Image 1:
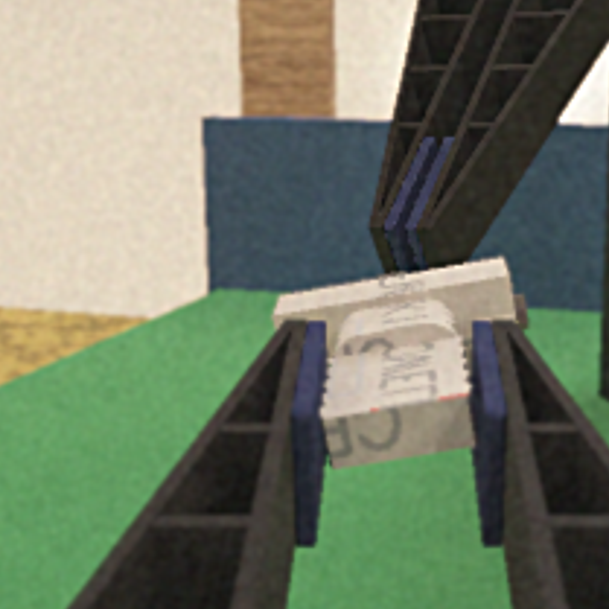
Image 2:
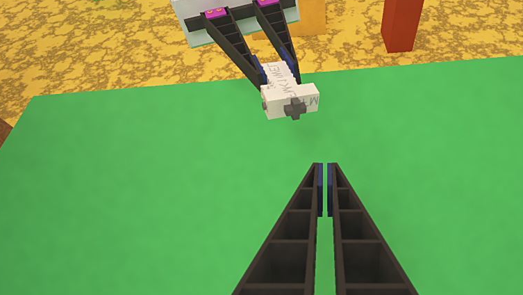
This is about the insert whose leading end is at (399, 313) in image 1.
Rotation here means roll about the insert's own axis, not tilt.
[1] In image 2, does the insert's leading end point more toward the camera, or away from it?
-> Toward
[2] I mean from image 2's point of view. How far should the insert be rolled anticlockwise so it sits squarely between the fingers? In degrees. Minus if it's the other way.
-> 10.0
